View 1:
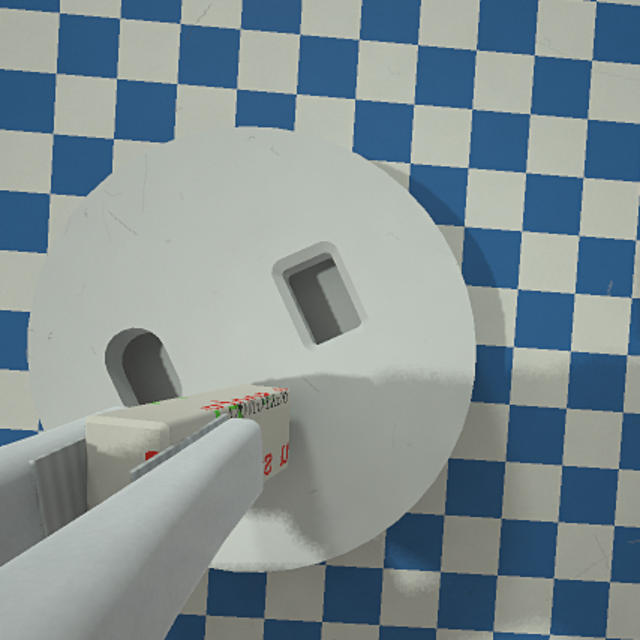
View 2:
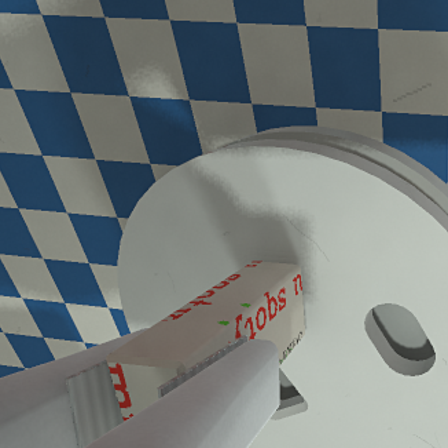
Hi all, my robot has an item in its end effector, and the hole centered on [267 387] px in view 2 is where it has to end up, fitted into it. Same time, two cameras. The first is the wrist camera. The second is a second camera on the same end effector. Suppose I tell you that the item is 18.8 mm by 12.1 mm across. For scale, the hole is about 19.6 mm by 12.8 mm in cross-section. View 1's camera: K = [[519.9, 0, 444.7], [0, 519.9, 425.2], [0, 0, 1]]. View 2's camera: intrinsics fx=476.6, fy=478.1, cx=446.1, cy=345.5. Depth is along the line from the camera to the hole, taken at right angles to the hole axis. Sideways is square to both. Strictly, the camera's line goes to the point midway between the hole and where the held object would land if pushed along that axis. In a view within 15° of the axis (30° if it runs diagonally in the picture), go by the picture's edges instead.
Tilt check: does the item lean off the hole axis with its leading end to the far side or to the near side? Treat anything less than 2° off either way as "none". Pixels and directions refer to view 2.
Far side

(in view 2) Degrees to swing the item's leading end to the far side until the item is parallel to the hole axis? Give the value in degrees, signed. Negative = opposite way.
-9

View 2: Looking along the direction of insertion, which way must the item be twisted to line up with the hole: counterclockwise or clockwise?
counterclockwise

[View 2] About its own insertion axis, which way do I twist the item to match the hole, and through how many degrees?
Counterclockwise, through 29 degrees.

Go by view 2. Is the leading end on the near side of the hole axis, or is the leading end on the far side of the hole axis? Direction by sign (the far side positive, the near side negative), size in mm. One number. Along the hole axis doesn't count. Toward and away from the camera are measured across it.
-31.1

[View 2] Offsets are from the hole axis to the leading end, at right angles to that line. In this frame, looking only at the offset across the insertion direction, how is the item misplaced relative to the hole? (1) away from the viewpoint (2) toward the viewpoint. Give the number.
2
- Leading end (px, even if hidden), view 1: (265, 426)
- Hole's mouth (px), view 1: (320, 296)
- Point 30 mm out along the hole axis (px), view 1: (284, 259)
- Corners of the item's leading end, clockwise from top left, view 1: (244, 387), (288, 392), (285, 463), (243, 459)
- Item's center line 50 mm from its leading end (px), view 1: (125, 485)
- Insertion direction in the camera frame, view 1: [-0.03, -0.02, 1.00]
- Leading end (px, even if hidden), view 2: (280, 298)
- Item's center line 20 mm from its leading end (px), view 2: (243, 332)
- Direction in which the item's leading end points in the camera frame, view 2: [0.08, -0.44, 0.89]
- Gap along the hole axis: 1.8 mm
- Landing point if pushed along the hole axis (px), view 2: (283, 295)
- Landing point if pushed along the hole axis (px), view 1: (267, 425)

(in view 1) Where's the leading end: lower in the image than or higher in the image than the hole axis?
Lower

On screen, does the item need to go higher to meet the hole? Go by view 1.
Yes
